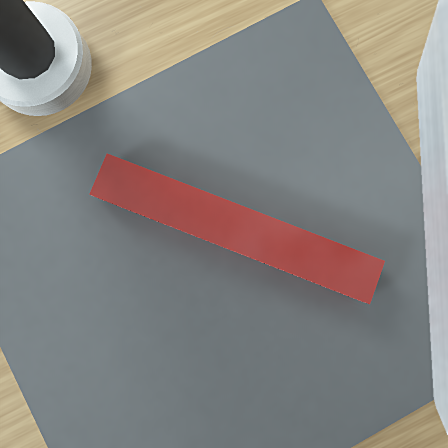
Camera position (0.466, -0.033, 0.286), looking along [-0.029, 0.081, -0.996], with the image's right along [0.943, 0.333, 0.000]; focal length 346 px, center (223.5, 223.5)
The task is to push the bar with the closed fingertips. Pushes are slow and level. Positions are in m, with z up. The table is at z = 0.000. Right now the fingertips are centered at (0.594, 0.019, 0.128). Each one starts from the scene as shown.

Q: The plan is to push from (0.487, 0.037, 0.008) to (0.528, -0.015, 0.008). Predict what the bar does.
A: It slides, and turns clockwise by about 15° (seen from above).

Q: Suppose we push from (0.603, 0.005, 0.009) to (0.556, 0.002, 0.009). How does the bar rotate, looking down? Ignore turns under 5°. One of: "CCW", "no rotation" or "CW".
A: no rotation

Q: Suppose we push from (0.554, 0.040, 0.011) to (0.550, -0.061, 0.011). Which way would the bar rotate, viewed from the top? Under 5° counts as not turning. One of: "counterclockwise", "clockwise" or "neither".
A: clockwise
